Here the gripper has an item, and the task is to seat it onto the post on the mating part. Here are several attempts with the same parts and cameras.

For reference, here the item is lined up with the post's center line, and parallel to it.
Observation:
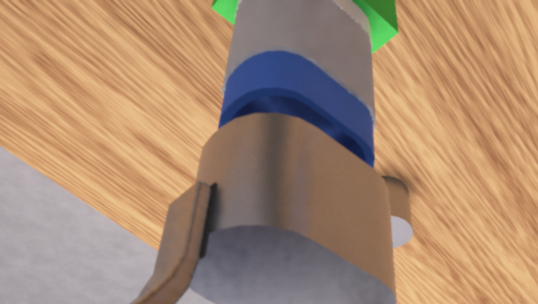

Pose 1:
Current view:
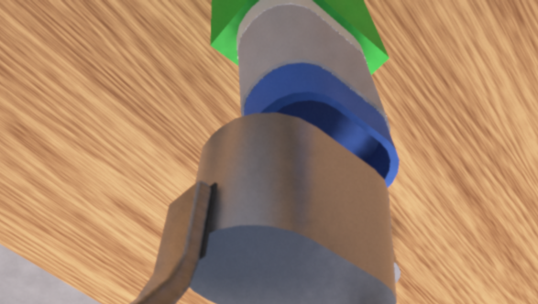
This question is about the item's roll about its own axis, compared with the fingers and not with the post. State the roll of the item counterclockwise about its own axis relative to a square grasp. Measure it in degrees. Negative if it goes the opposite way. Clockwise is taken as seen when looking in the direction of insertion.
0

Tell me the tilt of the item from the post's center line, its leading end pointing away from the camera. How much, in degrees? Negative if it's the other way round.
-7

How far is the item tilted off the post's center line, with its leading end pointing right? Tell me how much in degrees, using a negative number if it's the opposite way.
9

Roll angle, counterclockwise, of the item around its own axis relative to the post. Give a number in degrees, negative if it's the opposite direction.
0
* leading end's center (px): [295, 182]
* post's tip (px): [324, 156]
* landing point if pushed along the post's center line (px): [291, 156]
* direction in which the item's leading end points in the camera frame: [0.09, -0.79, 0.61]

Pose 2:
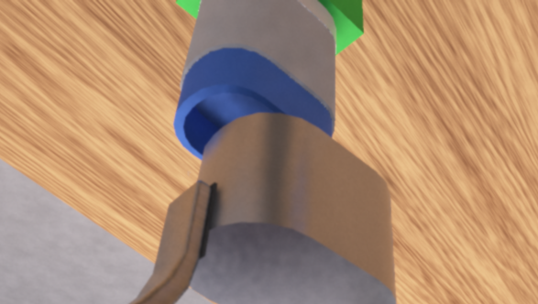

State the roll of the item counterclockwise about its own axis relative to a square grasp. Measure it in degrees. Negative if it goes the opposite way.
0

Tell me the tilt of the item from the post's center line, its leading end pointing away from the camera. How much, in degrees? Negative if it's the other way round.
1

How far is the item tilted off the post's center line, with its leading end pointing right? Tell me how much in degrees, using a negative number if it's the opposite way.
1

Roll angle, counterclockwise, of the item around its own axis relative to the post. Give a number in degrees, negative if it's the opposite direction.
2
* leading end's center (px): [297, 183]
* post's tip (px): [254, 147]
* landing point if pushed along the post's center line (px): [298, 155]
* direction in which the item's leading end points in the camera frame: [0.11, -0.78, 0.62]

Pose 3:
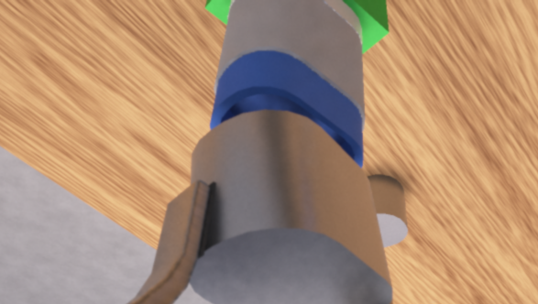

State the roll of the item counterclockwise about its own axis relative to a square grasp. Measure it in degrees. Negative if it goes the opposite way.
-12

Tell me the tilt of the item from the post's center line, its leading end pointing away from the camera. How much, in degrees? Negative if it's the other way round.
-2

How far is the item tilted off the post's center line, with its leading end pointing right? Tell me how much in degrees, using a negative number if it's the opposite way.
-8

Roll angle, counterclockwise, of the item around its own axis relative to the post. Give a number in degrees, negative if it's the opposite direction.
-12
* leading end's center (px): [283, 179]
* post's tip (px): [287, 146]
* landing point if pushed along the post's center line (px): [286, 138]
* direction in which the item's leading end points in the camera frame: [-0.04, -0.81, 0.59]

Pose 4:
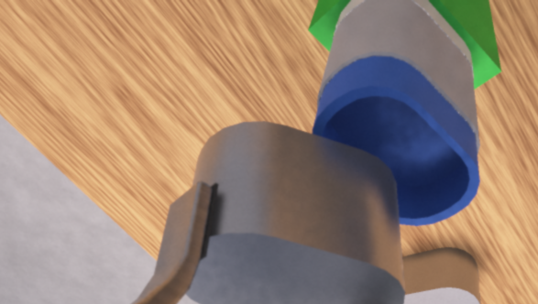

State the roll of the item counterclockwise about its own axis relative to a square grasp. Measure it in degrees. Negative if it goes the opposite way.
21

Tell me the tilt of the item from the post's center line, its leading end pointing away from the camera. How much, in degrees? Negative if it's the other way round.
-9

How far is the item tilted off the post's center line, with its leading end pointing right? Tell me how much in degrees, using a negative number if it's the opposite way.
-8

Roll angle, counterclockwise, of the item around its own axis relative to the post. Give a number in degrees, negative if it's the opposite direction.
21
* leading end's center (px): [295, 182]
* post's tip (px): [395, 162]
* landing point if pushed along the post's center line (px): [298, 170]
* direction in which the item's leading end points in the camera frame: [0.09, -0.79, 0.61]

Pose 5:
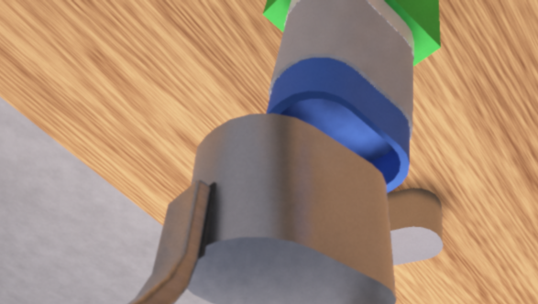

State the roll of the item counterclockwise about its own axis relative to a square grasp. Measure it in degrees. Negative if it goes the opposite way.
0

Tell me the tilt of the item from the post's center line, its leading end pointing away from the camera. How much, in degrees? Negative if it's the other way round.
-5

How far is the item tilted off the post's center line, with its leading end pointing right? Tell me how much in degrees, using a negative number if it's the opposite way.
-7

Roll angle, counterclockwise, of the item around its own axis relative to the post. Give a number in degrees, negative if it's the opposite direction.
0
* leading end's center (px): [292, 177]
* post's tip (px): [336, 150]
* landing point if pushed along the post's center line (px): [302, 124]
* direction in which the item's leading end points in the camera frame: [0.06, -0.84, 0.54]

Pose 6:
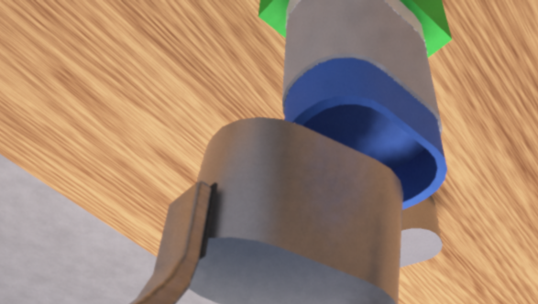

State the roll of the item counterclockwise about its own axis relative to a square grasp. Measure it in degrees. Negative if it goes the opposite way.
15

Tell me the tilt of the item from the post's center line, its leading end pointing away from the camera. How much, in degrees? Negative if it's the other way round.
-6

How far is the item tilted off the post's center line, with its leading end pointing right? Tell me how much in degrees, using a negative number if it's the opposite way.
7

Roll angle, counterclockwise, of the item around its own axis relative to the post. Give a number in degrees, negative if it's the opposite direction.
14
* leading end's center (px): [302, 178]
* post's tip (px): [365, 160]
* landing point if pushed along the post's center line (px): [303, 163]
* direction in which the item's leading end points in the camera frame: [0.18, -0.83, 0.53]

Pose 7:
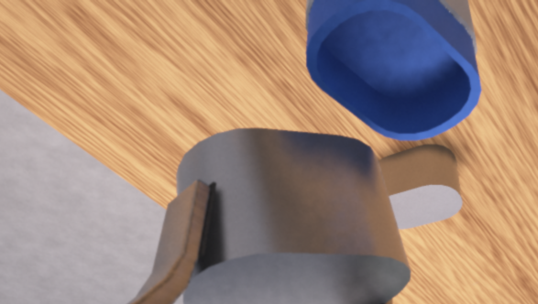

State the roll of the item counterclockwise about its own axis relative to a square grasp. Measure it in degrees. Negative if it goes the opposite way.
25

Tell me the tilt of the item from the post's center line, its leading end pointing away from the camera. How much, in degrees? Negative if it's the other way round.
-6

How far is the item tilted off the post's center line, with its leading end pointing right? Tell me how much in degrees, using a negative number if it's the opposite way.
-12

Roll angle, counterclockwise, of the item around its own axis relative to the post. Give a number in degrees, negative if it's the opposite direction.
24
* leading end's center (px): [278, 176]
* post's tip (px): [393, 78]
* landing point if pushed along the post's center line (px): [282, 132]
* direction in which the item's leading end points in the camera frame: [-0.12, -0.84, 0.52]
